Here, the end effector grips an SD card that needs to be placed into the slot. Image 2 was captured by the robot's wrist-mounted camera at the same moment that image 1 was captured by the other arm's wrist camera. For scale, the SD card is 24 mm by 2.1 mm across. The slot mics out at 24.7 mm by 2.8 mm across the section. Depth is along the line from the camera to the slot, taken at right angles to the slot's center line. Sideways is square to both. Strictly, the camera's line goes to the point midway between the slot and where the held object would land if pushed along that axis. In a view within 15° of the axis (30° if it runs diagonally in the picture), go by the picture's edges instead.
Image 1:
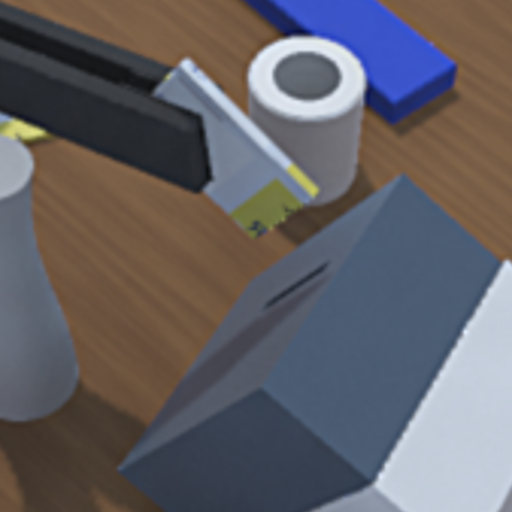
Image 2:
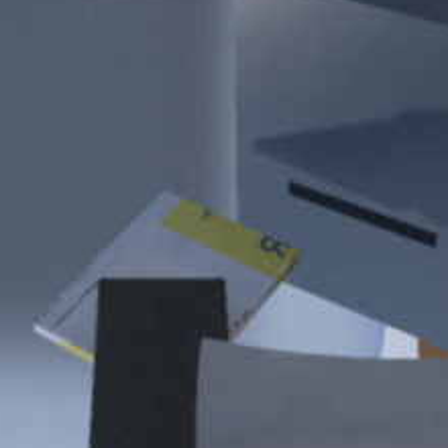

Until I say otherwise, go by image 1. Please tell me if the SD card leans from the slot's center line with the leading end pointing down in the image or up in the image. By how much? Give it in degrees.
Down, 3°
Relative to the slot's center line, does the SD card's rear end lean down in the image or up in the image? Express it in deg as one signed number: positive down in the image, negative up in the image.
-3
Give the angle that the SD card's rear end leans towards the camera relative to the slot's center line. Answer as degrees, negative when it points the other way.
-2
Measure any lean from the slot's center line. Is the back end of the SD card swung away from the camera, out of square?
Yes
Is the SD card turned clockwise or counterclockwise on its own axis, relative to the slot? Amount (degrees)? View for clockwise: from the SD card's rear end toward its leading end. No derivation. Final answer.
Clockwise, 4°
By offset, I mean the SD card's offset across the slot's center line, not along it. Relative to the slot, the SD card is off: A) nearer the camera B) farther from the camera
A
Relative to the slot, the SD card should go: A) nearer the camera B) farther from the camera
B
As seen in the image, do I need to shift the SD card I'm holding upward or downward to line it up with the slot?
downward
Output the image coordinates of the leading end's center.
(286, 215)
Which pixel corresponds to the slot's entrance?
(293, 287)
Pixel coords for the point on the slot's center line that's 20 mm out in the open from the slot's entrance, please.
(213, 217)
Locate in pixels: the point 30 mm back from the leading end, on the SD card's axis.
(165, 96)
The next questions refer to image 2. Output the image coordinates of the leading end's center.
(230, 224)
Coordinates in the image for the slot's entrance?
(359, 213)
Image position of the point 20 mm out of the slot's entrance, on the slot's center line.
(290, 290)
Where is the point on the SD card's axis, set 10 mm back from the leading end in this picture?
(193, 264)
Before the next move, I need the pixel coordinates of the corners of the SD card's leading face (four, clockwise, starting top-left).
(165, 189), (300, 250), (300, 260), (165, 199)
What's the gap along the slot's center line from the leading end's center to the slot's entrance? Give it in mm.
12 mm
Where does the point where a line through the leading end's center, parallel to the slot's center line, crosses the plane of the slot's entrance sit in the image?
(272, 182)
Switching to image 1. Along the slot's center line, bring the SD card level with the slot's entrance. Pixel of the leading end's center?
(335, 259)
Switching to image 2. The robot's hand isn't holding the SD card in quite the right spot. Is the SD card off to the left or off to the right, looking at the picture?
It's off to the left.
